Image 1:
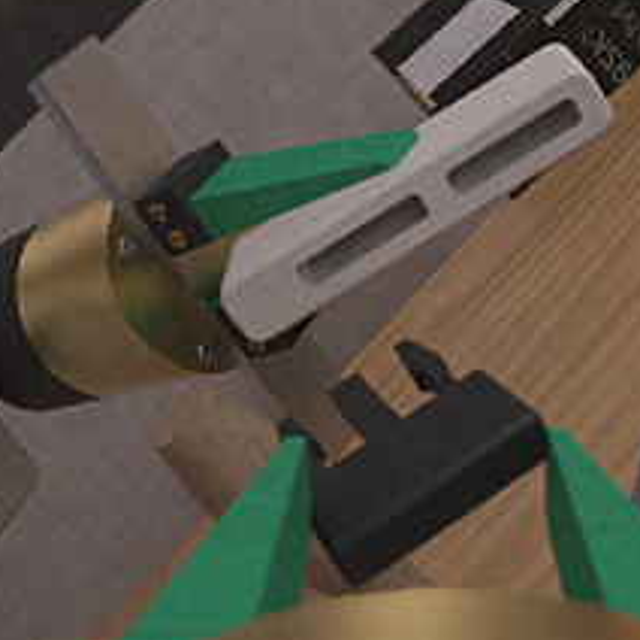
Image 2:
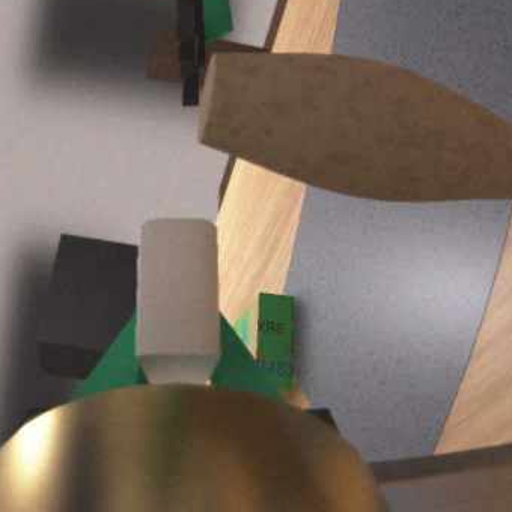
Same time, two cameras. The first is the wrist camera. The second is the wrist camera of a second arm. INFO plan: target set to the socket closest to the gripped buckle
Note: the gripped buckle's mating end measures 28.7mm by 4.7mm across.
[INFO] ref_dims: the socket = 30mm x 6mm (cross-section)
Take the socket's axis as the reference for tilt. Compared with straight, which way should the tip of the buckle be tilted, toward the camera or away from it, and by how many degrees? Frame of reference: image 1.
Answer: Toward the camera, 9°
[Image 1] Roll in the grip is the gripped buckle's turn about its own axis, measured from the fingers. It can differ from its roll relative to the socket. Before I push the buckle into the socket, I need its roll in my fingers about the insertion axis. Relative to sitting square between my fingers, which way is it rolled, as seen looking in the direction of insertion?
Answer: Counterclockwise
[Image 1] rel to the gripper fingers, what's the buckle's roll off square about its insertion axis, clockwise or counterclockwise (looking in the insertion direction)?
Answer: counterclockwise
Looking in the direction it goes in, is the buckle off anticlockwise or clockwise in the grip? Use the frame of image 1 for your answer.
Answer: anticlockwise
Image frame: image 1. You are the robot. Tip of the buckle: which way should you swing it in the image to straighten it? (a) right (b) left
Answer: a
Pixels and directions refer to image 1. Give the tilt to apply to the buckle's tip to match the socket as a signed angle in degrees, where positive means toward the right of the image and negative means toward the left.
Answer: +17°
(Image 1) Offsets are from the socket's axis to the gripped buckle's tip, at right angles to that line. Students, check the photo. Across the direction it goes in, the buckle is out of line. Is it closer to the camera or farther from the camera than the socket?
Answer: Farther
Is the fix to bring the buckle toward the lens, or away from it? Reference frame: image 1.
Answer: Toward the lens, 5 mm.
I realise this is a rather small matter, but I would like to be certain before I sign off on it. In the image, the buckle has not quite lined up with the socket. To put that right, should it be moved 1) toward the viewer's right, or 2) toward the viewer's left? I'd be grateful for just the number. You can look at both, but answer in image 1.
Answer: 1
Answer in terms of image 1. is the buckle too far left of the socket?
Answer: yes
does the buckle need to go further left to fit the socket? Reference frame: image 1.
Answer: no
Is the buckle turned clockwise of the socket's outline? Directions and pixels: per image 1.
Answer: Yes.
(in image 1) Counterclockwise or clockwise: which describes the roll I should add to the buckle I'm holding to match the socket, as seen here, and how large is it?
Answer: Counterclockwise, 5°.
